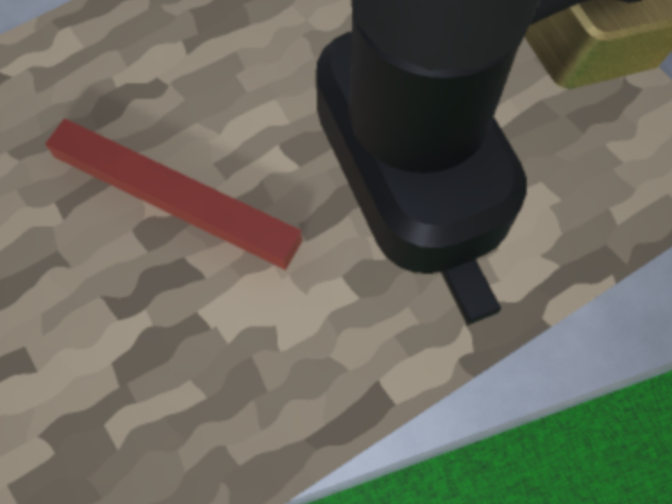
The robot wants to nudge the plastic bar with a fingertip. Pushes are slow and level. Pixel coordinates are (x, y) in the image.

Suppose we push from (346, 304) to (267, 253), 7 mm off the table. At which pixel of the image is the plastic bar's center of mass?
(171, 192)

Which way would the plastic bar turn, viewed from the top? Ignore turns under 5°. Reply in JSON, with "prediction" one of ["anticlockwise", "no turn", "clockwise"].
{"prediction": "no turn"}
